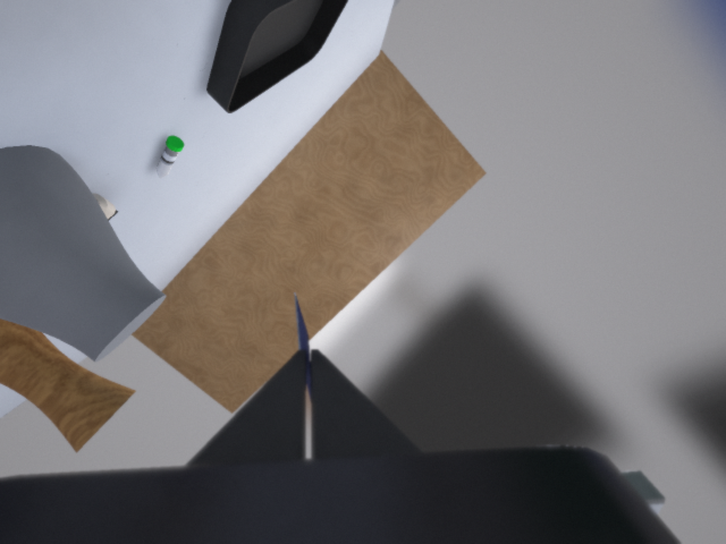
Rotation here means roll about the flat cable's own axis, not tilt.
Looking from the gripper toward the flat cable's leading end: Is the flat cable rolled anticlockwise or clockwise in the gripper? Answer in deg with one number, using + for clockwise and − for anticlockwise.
-4
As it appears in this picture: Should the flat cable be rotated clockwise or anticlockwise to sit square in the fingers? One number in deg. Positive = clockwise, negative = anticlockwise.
4
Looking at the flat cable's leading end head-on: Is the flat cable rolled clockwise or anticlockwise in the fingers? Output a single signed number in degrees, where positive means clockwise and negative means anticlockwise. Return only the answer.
4
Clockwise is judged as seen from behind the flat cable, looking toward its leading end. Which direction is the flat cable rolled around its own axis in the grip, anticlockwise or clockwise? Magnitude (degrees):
Anticlockwise, 4°
